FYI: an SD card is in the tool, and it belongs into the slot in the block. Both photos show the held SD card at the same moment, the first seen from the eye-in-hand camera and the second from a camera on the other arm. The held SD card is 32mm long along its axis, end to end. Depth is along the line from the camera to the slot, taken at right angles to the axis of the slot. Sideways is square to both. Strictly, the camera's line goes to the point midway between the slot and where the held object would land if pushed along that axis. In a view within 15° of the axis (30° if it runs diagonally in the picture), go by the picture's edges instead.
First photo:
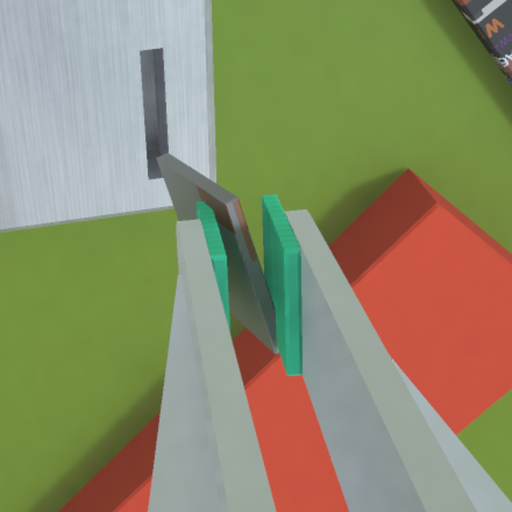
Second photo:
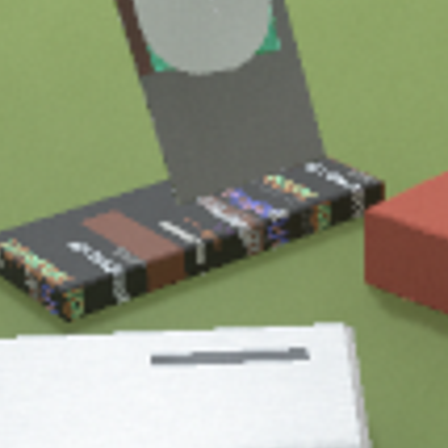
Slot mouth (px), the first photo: [155, 116]
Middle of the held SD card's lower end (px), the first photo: [185, 221]
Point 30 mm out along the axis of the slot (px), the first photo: [186, 189]
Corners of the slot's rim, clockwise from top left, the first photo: [139, 50], [163, 47], [170, 176], [148, 180]
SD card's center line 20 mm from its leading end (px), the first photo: [227, 254]
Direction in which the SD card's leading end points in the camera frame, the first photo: [-0.21, -0.31, 0.93]
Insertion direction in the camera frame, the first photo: [-0.10, -0.54, 0.84]
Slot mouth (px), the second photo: [229, 357]
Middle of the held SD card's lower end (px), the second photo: [252, 180]
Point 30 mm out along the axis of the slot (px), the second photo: [219, 188]
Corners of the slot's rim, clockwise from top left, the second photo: [150, 354], [308, 347], [309, 360], [149, 367]
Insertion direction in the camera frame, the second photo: [0.02, 0.86, 0.52]
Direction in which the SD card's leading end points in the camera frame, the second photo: [0.26, 0.89, 0.39]
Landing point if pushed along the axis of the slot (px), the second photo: [260, 358]
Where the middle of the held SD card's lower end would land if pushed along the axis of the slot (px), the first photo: [153, 141]
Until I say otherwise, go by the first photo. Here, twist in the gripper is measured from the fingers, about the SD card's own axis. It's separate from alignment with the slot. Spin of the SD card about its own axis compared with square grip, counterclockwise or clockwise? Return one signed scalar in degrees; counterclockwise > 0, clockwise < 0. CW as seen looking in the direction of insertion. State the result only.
15.2
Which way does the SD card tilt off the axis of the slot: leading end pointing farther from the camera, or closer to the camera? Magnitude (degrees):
10.5° farther
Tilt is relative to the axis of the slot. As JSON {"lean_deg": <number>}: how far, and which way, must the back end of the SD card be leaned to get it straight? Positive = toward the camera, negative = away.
{"lean_deg": -10.5}
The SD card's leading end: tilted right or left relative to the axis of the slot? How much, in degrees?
11.4° left
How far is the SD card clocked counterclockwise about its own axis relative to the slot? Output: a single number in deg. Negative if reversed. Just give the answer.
13.3
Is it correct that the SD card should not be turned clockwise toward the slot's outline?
No
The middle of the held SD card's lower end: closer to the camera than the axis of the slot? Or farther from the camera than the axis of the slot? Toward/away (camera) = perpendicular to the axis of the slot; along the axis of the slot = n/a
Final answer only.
Farther
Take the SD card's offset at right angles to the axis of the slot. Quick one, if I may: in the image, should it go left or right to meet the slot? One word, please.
right
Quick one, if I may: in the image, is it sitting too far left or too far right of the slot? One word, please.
left
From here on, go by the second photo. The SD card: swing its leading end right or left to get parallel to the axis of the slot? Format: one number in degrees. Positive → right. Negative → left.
-13.1
